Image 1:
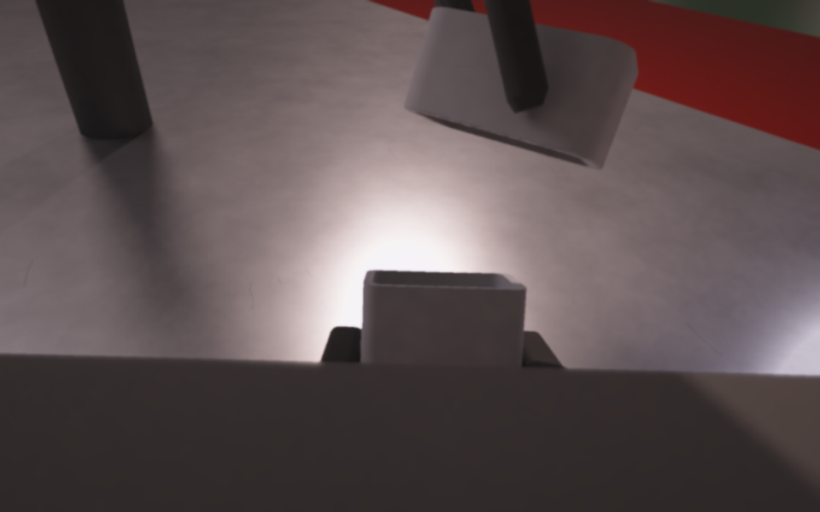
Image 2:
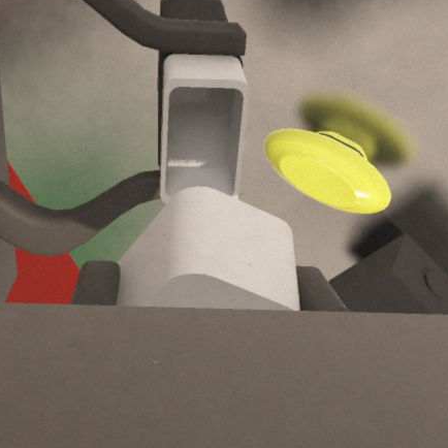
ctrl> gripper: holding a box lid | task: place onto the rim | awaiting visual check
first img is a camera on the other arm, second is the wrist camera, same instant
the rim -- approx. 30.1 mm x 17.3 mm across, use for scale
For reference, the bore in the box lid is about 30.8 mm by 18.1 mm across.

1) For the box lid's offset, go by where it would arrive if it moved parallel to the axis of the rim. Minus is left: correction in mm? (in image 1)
-10.0 mm

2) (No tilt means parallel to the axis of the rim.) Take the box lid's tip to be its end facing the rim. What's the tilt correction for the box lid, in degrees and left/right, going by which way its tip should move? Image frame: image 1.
16° right

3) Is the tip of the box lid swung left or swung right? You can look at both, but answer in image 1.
It's swung left.

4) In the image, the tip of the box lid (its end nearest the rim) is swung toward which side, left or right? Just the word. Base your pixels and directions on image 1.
left

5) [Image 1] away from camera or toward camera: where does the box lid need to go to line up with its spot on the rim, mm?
away from camera, 1.3 mm

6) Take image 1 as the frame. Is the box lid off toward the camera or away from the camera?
toward the camera

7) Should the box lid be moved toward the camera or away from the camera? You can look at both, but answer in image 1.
away from the camera

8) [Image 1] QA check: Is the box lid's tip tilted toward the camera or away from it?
The tip is tilted 2° away from the camera.

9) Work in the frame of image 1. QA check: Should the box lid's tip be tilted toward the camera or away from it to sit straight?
The tip should be tilted 2° toward the camera.
